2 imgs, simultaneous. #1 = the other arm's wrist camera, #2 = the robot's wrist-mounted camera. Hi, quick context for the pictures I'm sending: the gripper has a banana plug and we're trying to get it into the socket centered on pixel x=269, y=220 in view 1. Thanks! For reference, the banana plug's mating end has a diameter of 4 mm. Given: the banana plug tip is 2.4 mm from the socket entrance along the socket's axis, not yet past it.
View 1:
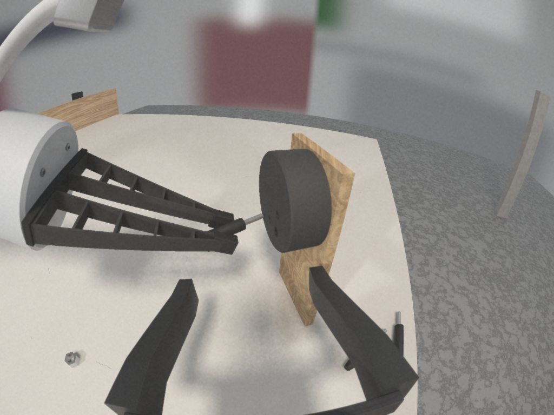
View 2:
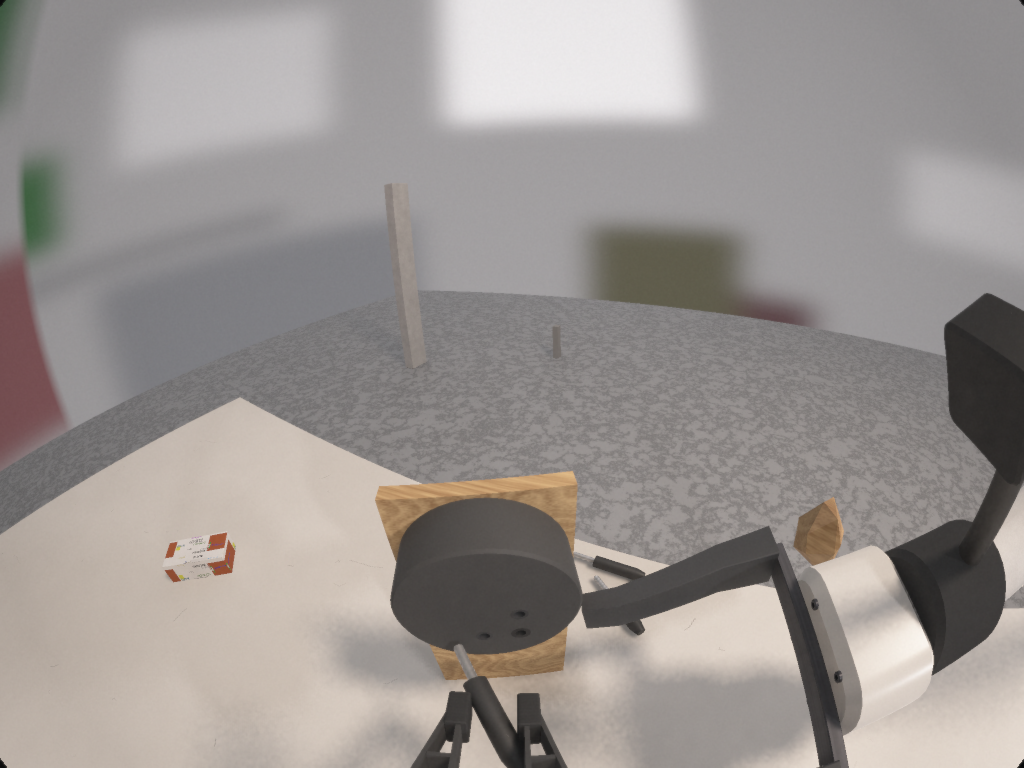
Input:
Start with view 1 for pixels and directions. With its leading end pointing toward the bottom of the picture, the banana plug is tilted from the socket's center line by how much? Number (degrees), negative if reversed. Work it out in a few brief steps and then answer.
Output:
Leading end at (262, 215)
30 mm back along its center line: (228, 229)
If it were straight, that would be at (223, 221)
The difference has a component of 9.0 px toward the bottom of the picture
At about 1.39 px/mm, that's 9.0 / 1.39 = 6.5 mm
Its rear end leans asin(6.5 / 30) = 13° that way, so its leading end points toward the top of the picture
=> -13

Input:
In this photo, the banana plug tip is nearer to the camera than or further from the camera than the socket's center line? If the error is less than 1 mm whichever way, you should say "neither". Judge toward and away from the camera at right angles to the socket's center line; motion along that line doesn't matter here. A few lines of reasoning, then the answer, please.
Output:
View 1: leading end at (262, 215), socket at (269, 220)
View 2: leading end at (457, 646), socket at (484, 636)
Let g be the gap along the axis, d the offset away from view 1's camera, and s the offset downward in view 1
s ≈ -4.2 mm
In view 1 it looks 5.1 mm out along the axis: 0.96 g + 0.27 d = 5.1
In view 2 it looks -10.7 mm across the axis (right is positive): -0.74 d + 0.67 s = -10.7
Solving: g = 2.3 mm, d = 10.7 mm
=> Further

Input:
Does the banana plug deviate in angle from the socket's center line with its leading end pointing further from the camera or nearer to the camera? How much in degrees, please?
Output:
17° further

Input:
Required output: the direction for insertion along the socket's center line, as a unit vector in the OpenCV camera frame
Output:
[0.94, -0.13, 0.30]

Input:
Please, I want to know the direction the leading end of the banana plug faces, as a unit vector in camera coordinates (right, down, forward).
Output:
[0.77, -0.32, 0.56]

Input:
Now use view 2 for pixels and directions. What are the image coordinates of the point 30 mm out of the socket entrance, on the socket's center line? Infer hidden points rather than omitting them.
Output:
(488, 704)

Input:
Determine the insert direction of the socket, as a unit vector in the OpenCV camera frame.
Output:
[-0.08, -0.40, 0.91]

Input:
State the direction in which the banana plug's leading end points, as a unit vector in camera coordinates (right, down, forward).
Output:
[-0.43, -0.34, 0.83]

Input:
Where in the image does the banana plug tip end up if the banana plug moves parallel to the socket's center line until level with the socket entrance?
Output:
(457, 641)

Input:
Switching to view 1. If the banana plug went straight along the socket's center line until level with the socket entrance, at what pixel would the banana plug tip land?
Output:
(265, 215)

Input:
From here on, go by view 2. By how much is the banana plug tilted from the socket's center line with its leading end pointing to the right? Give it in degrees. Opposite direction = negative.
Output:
-21

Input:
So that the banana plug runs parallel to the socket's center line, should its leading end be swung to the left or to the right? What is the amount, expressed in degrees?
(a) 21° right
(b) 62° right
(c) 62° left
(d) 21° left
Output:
a
